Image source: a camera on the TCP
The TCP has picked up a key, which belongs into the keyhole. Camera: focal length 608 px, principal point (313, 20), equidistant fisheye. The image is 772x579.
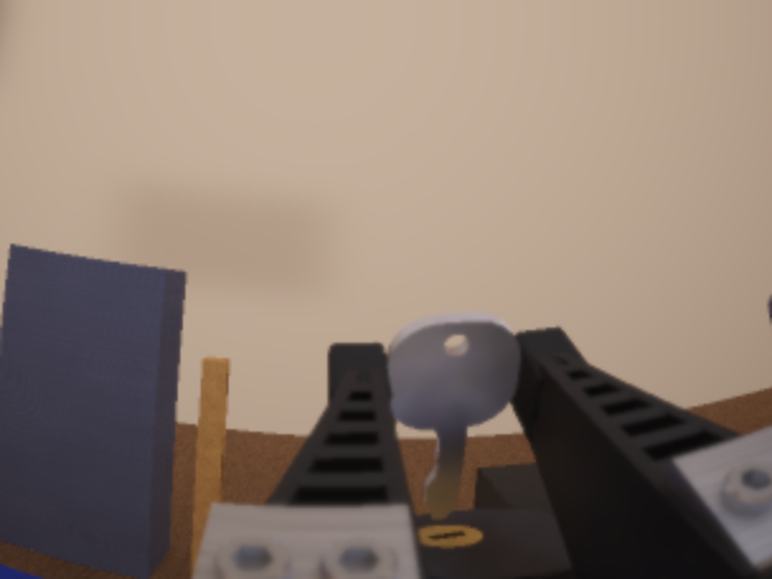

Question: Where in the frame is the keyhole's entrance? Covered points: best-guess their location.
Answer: (447, 535)

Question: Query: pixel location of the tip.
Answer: (437, 515)

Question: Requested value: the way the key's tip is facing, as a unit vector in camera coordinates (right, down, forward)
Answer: [0.01, 1.00, 0.00]

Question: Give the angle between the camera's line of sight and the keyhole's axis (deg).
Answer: 70 degrees

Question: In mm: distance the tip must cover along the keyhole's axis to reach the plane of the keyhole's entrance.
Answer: 2.3 mm

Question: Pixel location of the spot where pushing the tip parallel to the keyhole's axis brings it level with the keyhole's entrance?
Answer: (436, 526)

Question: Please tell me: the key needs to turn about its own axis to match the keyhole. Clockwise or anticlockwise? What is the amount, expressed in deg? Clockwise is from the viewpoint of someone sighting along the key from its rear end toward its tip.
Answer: Can't tell exactly from this view: probably between 13 degrees clockwise and 21 degrees anticlockwise. A closer look or another angle would help.

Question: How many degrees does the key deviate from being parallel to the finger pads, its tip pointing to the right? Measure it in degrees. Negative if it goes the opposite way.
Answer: 0

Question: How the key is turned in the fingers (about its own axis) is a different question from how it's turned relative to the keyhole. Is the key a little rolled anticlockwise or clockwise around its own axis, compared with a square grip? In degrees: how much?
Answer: Hard to tell from this view: probably between 25 degrees clockwise and 9 degrees anticlockwise. I'd look again from closer, or from another side.

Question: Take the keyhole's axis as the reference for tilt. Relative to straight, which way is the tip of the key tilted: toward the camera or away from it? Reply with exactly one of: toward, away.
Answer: away

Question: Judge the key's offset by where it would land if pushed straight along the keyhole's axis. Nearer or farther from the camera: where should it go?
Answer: nearer

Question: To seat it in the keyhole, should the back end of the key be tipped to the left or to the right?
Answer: left

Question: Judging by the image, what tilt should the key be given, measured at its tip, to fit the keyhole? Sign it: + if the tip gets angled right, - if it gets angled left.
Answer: 2°
